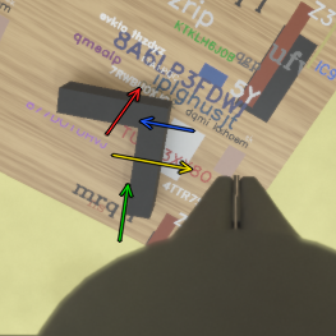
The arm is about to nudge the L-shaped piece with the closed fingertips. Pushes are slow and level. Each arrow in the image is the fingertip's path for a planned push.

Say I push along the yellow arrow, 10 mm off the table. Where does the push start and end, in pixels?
From (112, 155) to (190, 169)

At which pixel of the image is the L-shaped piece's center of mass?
(131, 137)

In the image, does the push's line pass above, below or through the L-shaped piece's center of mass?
Below it

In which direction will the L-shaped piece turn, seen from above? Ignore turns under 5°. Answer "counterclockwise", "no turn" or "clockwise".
counterclockwise
